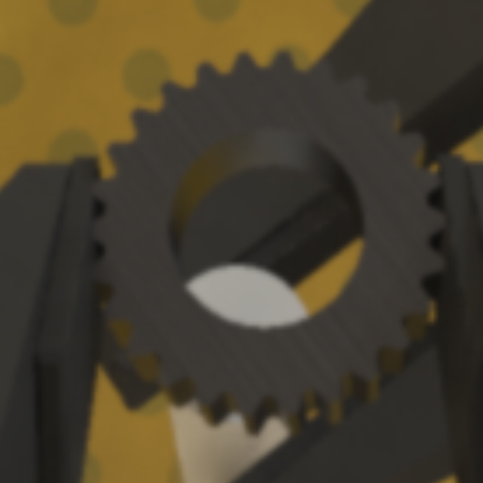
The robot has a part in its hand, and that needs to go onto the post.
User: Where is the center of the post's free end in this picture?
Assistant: [236, 343]
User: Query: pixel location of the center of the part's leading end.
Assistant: [271, 257]
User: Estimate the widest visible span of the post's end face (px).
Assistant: 158
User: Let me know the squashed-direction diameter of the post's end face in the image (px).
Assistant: 152
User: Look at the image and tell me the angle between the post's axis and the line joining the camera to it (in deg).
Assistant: 13
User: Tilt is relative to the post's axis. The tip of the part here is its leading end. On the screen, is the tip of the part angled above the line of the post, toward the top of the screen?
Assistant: Yes
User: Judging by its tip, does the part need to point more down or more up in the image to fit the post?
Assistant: down
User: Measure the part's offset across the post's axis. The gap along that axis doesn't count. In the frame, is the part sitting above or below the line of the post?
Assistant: Above
